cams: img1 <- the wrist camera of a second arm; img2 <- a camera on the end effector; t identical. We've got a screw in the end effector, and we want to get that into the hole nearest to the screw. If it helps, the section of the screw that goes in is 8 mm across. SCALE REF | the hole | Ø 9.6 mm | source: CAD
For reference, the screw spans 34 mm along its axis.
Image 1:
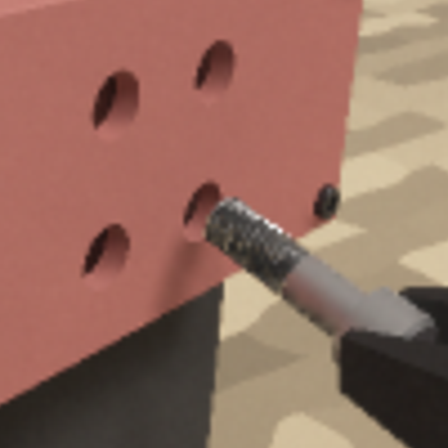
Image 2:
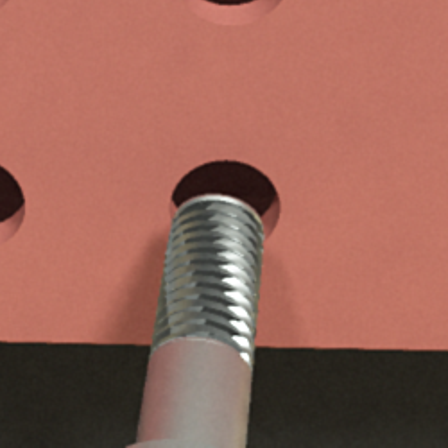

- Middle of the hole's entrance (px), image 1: x=202, y=212
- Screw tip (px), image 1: x=221, y=218
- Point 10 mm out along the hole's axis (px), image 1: x=258, y=233
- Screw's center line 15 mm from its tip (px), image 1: x=297, y=276
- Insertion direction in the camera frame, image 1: [-0.75, -0.25, 0.61]
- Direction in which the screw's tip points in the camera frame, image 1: [-0.64, -0.47, 0.60]
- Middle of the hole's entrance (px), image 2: x=224, y=208
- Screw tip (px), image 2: x=217, y=226
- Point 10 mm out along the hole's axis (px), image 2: x=229, y=273
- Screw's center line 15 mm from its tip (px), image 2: x=200, y=366
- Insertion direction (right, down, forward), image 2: [0.03, -0.39, 0.92]
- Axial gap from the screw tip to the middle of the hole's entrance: 3.9 mm
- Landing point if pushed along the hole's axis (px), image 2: x=216, y=202
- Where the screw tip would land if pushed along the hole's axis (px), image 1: x=200, y=210
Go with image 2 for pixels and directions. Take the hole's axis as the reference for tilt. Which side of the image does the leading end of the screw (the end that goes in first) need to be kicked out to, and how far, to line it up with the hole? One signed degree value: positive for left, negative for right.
7°
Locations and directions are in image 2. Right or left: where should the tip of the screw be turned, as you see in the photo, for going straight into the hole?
left
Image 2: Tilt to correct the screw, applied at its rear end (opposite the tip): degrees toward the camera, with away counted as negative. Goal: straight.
12°
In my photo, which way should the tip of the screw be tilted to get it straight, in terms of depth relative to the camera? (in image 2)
Away from the camera
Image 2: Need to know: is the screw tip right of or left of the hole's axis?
Left
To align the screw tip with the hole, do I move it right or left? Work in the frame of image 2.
Right
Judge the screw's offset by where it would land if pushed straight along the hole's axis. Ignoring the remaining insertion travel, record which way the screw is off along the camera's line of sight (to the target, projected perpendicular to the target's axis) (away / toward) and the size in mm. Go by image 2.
Toward, 0.6 mm
